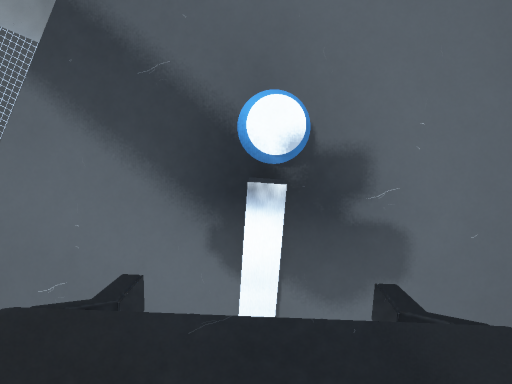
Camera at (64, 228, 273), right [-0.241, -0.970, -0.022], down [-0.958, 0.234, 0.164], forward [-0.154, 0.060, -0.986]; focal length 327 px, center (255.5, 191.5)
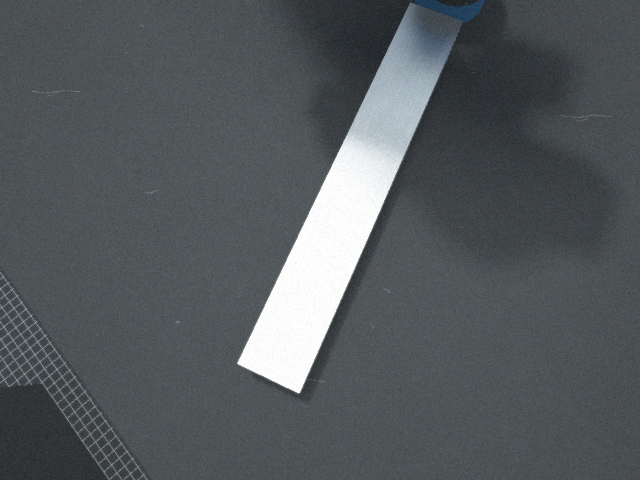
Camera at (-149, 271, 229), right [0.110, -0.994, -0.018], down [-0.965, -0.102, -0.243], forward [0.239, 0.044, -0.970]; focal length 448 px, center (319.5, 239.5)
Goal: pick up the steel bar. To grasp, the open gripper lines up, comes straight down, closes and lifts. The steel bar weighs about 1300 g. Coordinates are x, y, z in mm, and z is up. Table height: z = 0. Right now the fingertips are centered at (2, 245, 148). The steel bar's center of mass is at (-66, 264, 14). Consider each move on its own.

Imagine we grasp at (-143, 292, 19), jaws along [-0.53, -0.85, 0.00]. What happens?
It swings in the fingers, since they grip too far from its center of mass.

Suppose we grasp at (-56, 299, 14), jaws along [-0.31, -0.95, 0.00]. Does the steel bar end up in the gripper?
No

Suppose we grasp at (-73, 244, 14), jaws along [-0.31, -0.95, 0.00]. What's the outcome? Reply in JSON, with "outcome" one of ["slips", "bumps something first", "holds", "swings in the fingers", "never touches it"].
{"outcome": "holds"}

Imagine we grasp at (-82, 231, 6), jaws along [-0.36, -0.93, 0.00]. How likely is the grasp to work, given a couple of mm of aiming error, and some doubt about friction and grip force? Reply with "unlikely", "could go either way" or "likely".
unlikely

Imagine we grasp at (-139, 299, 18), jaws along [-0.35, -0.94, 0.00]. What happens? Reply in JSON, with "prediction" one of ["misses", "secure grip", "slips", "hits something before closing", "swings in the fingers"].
{"prediction": "swings in the fingers"}

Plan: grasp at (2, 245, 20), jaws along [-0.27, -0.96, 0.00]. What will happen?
It swings in the fingers, since they grip too far from its center of mass.

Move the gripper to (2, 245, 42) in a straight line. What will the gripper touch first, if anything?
Nothing

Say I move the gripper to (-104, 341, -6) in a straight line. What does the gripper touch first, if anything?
The steel bar
